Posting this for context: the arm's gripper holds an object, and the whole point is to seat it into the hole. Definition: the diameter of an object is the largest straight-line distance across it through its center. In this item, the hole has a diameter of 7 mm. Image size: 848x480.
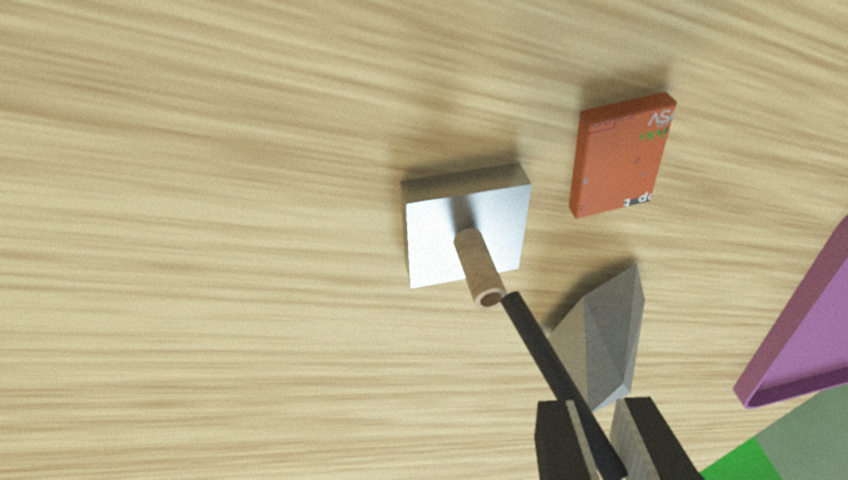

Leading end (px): [509, 297]
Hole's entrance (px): [491, 299]
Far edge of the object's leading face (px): [510, 301]
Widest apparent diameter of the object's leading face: 22 px
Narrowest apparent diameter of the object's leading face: 8 px
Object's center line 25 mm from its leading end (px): [554, 371]
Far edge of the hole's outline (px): [493, 305]
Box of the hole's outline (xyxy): [479, 291, 502, 306]
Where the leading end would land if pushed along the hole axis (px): [507, 291]

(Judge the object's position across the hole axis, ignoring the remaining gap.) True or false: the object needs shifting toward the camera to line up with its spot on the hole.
False

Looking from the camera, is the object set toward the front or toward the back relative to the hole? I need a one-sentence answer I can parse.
It is set toward the front.

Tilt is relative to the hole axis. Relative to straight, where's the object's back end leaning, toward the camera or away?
It's leaning away from the camera.

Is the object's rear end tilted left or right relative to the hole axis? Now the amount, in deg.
8° right

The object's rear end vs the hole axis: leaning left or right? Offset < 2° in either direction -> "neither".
Right
